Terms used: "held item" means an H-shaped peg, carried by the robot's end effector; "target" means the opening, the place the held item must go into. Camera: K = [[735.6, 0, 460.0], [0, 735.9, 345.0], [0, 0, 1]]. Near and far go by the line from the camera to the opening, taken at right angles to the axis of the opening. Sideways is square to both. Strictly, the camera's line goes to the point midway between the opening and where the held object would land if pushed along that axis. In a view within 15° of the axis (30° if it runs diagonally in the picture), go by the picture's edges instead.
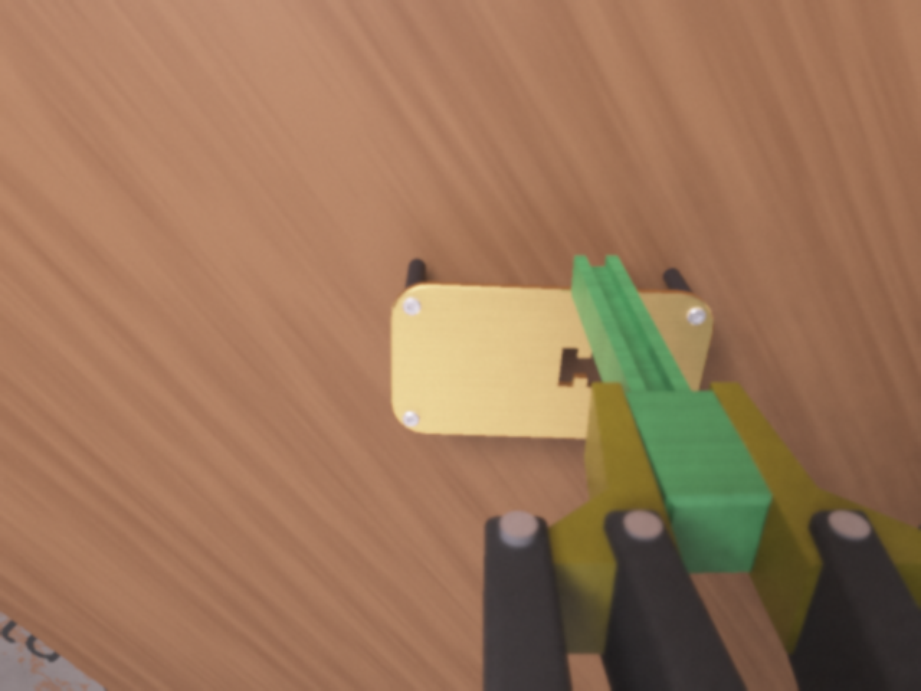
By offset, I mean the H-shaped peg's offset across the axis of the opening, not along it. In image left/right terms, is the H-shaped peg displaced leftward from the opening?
No
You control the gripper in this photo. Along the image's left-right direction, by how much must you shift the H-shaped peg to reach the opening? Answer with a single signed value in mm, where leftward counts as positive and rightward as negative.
+10 mm
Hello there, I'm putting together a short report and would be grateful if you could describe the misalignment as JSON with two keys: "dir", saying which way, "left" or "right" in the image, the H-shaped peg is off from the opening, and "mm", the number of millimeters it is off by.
{"dir": "right", "mm": 10}
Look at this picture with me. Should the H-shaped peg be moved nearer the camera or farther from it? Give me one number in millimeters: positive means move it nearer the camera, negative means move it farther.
-25 mm
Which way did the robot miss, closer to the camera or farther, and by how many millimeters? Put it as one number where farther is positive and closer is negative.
-25 mm
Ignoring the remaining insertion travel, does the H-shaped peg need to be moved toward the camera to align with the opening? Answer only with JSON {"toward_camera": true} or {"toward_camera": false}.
{"toward_camera": false}
